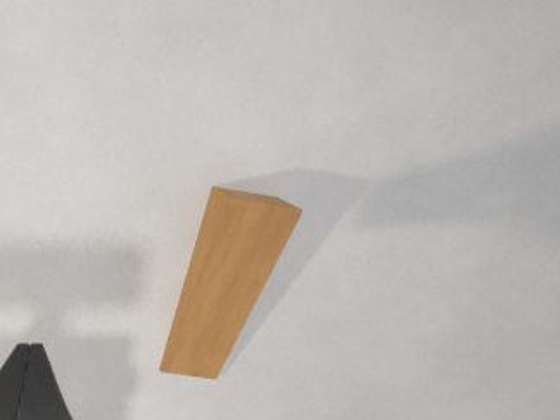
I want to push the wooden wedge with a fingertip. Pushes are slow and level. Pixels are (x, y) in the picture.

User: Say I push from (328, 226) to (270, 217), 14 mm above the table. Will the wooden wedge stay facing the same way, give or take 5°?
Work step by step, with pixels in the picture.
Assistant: In the picture, it goes mostly left.
The center of mass is at (226, 272). Projected to the push's height, it's at (231, 278).
The push's line passes above the center of mass.
Pushing left, above the center of mass, turns it counterclockwise.
Answer: No.
